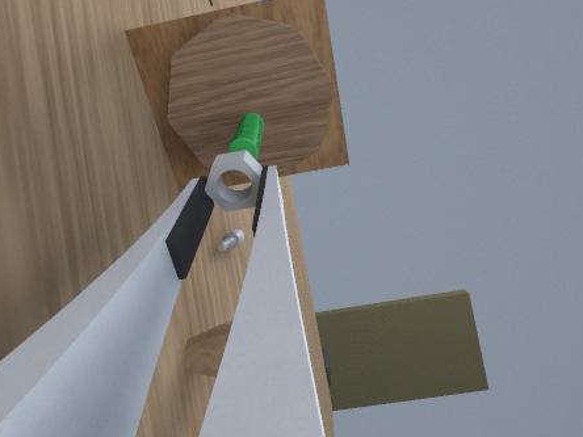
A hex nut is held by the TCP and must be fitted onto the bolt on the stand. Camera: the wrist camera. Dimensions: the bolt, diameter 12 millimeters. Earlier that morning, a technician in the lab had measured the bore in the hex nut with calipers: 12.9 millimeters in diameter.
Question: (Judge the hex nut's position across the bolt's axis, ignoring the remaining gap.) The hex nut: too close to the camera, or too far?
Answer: Too far
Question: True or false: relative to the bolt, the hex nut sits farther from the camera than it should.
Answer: True
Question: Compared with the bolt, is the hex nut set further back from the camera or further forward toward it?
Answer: Further back
